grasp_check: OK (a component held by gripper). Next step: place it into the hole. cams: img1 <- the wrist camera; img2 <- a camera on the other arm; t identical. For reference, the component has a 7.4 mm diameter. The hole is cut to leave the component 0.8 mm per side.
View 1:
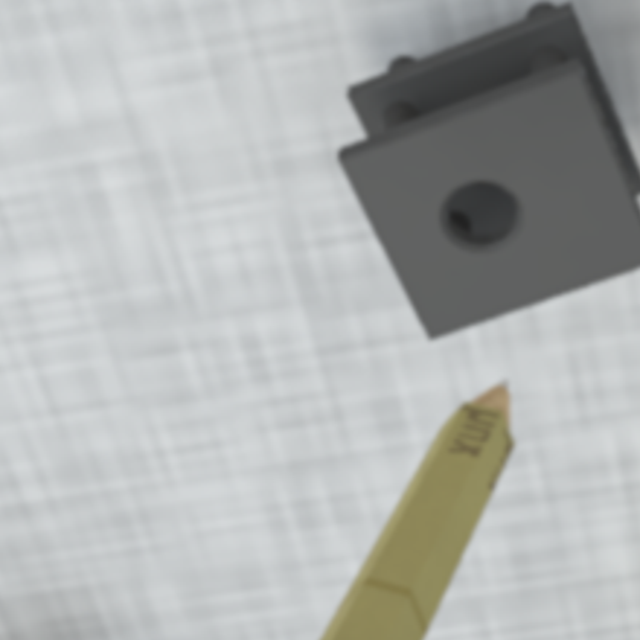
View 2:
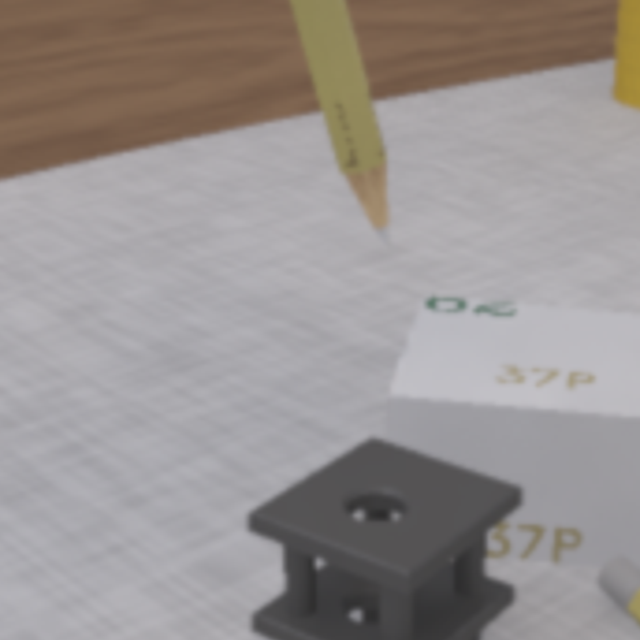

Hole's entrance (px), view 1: (481, 217)
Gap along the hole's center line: 39.6 mm
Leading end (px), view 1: (506, 382)
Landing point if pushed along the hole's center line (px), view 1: (500, 197)
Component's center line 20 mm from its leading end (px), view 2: (349, 112)
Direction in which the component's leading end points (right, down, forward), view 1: [0.27, -0.32, 0.91]
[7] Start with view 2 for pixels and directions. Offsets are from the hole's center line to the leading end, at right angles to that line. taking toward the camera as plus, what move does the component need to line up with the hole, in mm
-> +3.6 mm
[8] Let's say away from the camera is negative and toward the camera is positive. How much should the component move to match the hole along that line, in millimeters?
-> +3.6 mm
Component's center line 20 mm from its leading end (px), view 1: (459, 472)
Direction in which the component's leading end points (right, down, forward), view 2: [0.24, 0.87, 0.43]
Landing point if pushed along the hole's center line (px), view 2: (379, 492)
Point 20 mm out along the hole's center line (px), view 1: (482, 303)
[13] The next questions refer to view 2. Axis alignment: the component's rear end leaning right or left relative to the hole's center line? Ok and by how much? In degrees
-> 16.7° left
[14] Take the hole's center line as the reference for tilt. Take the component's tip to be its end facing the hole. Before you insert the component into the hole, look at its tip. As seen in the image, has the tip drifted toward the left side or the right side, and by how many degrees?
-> The right side, 16.7 degrees
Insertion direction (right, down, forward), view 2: [-0.05, 0.90, 0.44]
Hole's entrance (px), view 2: (376, 503)
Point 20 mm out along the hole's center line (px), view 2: (380, 382)
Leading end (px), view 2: (386, 245)
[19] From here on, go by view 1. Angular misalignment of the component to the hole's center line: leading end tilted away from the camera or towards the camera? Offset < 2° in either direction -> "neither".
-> Away
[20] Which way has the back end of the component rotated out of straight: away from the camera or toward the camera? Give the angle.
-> Toward the camera, 10.1°
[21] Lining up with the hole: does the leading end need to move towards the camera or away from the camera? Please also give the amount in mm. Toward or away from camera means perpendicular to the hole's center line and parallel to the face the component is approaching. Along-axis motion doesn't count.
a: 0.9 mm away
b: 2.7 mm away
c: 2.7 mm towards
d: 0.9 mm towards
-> b
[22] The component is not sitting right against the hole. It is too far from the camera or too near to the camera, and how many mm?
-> Too near to the camera, by 2.7 mm.
